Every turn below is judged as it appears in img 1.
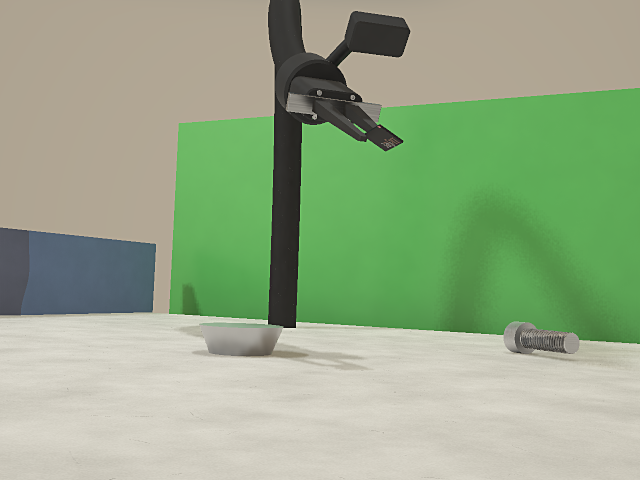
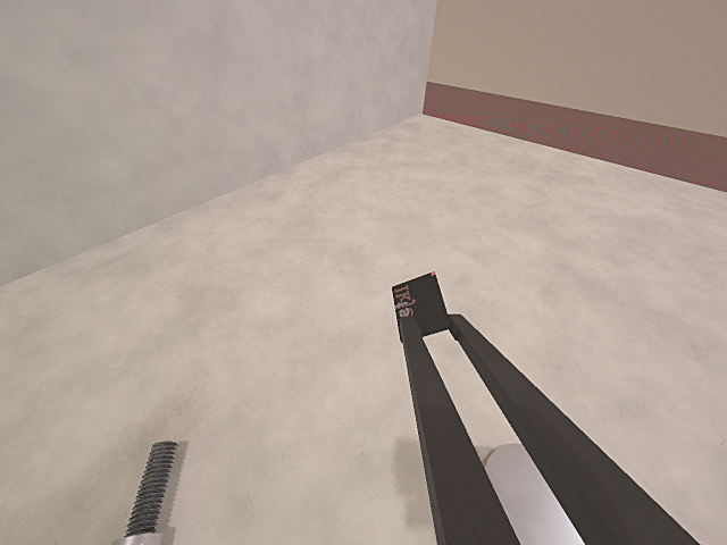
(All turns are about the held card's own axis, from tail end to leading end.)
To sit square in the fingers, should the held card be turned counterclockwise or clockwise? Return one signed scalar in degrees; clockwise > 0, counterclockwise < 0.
-29
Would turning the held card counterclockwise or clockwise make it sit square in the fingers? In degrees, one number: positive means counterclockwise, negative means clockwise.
29
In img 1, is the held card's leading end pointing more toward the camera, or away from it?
toward
